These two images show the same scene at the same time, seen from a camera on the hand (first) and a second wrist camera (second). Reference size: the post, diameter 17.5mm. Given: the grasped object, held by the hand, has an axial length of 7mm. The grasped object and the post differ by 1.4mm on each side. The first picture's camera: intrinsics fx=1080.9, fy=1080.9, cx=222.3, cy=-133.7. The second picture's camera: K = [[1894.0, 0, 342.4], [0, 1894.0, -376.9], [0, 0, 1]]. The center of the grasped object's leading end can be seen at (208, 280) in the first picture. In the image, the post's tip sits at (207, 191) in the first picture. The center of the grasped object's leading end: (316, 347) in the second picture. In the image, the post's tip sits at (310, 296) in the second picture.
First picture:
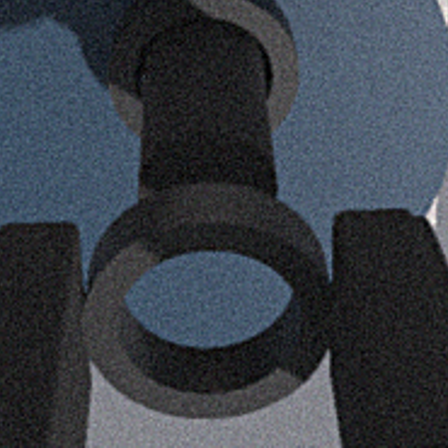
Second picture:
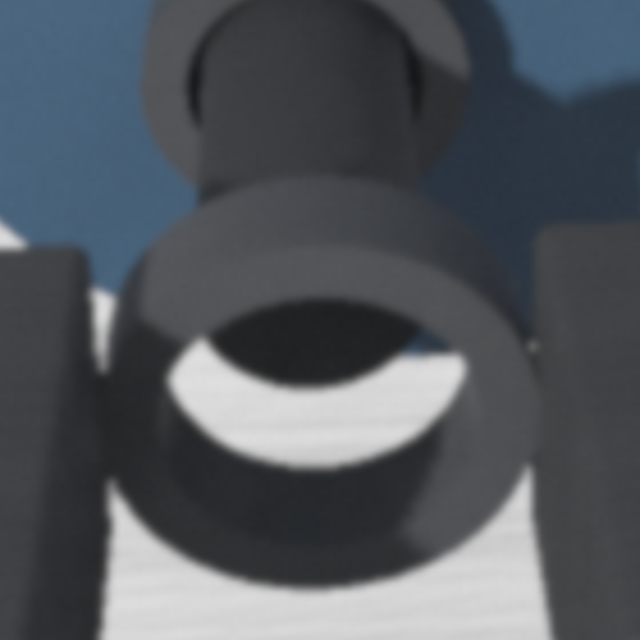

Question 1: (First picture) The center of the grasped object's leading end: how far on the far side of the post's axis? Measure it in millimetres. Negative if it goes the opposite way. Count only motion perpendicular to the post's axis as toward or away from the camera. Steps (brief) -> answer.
The first picture: leading end at (208, 280), post at (207, 191)
The second picture: leading end at (316, 347), post at (310, 296)
Let g be the gap along the axis, d the offset away from the first picture's camera, and s the offset to the right in the first picture
s ≈ -0.3 mm
In the first picture it looks 10.0 mm out along the axis: 0.62 g + 0.79 d = 10.0
In the second picture it looks 3.2 mm out along the axis: 0.65 g - 0.76 d = 3.2
Solving: g = 10.3 mm, d = 4.6 mm
=> +4.6

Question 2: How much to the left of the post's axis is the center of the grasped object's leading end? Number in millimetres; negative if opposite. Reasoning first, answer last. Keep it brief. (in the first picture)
Leading end at (208, 280), post at (207, 191)
Gap along the axis ≈ 10.3 mm
Pushed straight on, it lands at (206, 221)
Its miss has a component of 2.7 px left
Scale that way ≈ 7.99 px/mm
Offset = 2.7 / 7.99 = 0.3 mm
=> +0.3
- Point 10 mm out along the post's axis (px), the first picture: (209, 246)
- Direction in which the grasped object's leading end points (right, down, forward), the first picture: [-0.03, -0.36, 0.93]
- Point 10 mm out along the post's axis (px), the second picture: (313, 398)
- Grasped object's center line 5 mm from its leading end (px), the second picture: (318, 402)
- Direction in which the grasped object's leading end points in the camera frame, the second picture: [-0.03, -0.36, 0.93]
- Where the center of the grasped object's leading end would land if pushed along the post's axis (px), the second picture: (313, 244)

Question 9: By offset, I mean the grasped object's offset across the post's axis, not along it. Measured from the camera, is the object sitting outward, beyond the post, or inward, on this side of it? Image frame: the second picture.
Inward

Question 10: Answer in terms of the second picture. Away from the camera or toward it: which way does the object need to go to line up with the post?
away
